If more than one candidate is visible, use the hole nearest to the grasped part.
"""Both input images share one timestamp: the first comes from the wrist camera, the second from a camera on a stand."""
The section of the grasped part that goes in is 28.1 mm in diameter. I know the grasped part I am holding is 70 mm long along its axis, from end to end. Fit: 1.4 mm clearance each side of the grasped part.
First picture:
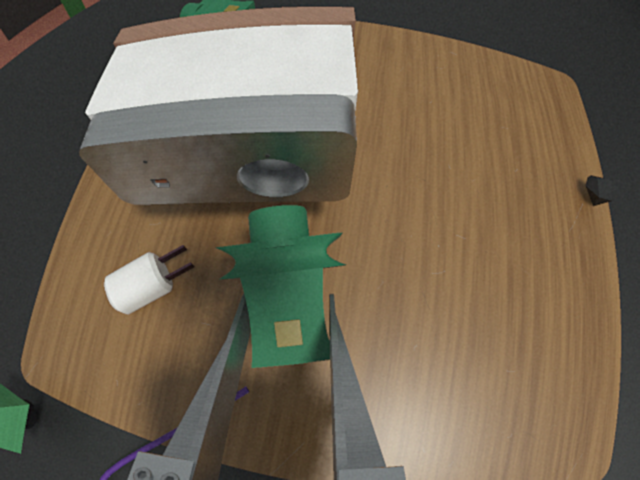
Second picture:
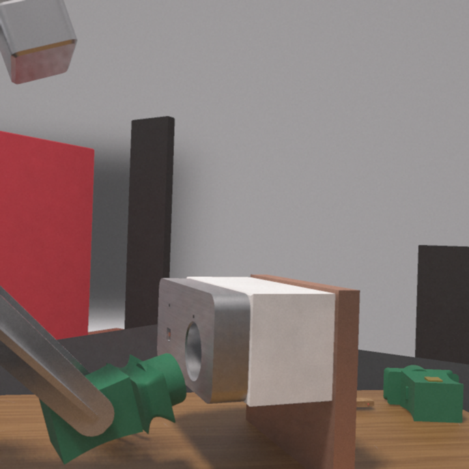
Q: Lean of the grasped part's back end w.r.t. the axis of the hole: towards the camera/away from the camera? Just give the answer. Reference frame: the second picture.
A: Towards

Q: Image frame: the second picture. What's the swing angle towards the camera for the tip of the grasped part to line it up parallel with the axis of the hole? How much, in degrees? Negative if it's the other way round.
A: 4

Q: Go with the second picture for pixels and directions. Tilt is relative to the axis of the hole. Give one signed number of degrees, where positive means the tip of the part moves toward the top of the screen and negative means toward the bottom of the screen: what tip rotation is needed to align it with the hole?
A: -17

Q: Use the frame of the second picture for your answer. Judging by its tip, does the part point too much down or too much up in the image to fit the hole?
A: up

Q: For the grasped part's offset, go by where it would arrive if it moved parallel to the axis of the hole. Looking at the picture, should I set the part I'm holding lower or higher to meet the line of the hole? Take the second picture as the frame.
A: higher

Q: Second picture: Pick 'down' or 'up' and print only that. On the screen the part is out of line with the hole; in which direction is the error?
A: down
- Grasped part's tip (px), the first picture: (277, 211)
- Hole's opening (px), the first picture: (272, 179)
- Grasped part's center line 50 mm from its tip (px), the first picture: (289, 316)
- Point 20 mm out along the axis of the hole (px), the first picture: (270, 219)
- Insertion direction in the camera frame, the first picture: [0.00, -0.93, 0.36]
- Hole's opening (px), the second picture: (192, 350)
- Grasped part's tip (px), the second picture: (175, 376)
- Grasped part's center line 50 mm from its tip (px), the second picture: (87, 410)
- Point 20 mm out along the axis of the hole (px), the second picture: (157, 352)
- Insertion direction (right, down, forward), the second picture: [0.94, 0.03, 0.35]
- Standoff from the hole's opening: 9.6 mm
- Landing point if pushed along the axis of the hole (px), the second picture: (192, 375)
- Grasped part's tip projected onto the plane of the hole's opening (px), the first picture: (278, 194)
